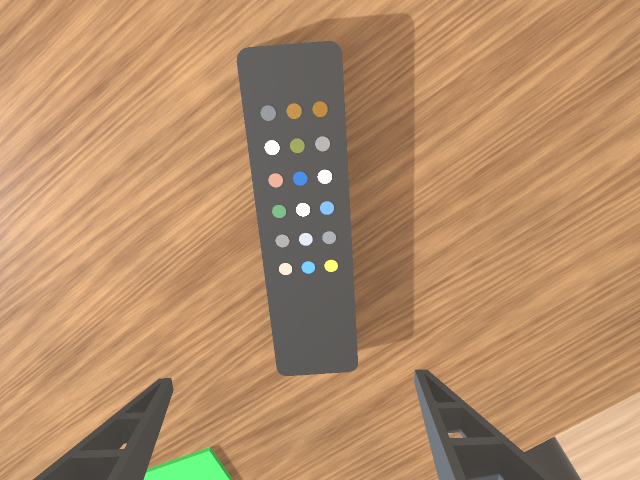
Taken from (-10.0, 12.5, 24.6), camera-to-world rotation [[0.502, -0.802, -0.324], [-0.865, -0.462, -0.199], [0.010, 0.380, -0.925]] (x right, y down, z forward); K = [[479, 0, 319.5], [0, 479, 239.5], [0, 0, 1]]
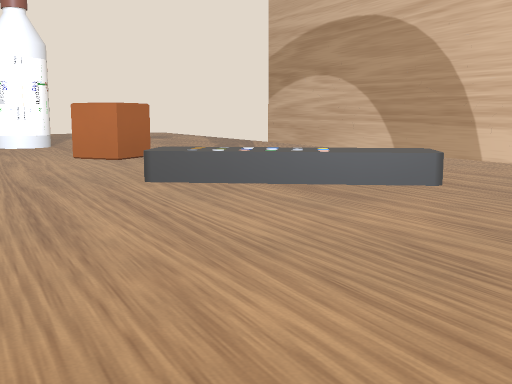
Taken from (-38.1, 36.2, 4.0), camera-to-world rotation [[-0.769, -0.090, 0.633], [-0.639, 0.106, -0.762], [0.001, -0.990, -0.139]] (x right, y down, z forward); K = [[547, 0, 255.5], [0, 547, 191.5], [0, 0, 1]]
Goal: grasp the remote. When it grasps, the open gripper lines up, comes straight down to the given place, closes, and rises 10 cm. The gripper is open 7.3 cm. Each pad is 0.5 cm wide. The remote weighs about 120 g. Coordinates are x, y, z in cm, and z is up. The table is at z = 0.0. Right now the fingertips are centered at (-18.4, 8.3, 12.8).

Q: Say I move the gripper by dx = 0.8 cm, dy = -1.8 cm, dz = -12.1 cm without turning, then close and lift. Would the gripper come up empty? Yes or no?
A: Yes
